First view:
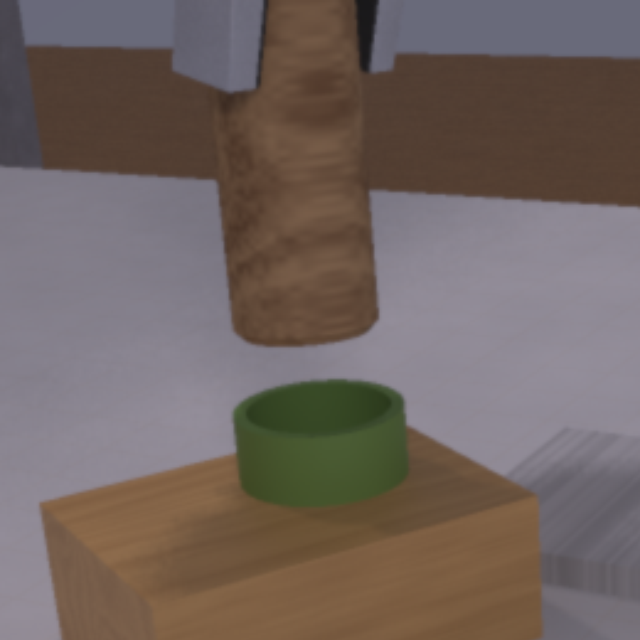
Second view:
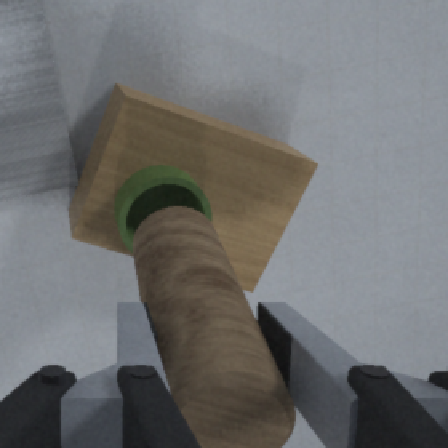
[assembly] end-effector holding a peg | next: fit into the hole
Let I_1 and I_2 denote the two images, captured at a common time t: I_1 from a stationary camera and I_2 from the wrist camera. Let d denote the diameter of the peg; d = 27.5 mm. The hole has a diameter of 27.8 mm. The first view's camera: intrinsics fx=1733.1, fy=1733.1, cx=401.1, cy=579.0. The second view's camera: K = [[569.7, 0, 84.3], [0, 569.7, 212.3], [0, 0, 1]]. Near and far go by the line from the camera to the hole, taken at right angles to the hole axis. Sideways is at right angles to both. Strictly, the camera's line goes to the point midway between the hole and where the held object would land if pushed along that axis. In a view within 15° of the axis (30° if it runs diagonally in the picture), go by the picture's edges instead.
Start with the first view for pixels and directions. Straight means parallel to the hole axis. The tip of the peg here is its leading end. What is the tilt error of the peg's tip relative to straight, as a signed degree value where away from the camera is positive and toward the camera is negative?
-6°
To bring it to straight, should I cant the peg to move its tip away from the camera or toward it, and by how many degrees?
Tip away from the camera, 6°
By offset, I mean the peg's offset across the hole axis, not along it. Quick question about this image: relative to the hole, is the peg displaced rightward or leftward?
It's displaced leftward.
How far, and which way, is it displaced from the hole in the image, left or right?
1.0 mm left
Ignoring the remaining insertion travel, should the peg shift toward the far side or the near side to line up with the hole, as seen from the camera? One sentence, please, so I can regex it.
It should shift toward the near side.
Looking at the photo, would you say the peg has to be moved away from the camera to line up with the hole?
No
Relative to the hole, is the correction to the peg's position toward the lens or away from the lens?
Toward the lens
